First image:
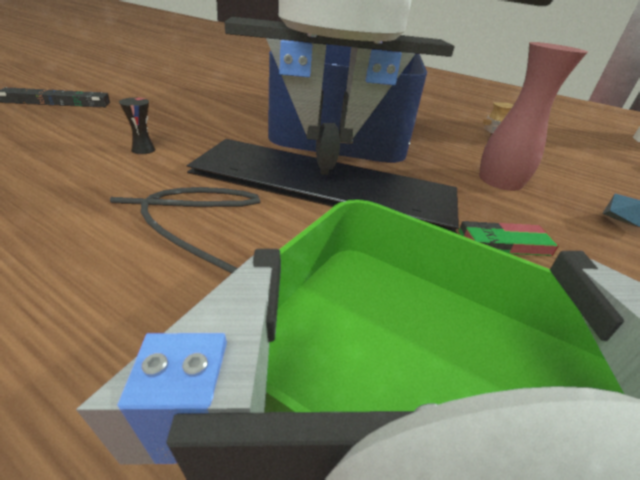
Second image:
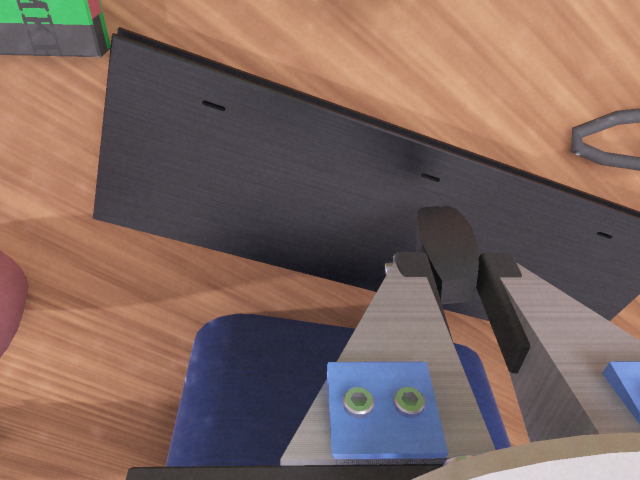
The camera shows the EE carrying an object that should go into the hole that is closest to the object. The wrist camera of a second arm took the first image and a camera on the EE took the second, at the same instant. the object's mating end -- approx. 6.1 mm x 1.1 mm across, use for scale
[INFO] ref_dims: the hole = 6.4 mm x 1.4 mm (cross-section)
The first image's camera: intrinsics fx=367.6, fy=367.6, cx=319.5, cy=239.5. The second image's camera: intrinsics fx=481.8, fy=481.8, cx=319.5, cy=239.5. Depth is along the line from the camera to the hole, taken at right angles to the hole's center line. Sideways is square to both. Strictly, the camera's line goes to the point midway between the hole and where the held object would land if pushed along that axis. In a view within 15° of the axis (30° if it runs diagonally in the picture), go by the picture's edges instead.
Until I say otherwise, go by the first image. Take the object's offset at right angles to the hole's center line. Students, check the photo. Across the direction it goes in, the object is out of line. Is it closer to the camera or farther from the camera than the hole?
Farther
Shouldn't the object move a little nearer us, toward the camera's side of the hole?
Yes
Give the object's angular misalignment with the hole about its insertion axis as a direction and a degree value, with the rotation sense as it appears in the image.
anticlockwise 27 deg
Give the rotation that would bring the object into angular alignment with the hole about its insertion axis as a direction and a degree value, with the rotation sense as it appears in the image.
clockwise 27 deg
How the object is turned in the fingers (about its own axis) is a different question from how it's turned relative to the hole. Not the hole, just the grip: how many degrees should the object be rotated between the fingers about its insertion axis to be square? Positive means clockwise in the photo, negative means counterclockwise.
8°
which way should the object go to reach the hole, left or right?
left
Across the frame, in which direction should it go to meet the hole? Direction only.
left
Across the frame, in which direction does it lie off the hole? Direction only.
right
